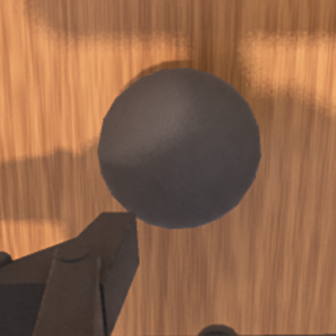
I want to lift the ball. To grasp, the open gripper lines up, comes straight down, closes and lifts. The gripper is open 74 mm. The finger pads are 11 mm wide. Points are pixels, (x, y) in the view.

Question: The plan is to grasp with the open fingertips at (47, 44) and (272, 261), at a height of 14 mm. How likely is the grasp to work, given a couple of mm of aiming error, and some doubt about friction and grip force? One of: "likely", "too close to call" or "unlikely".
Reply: likely
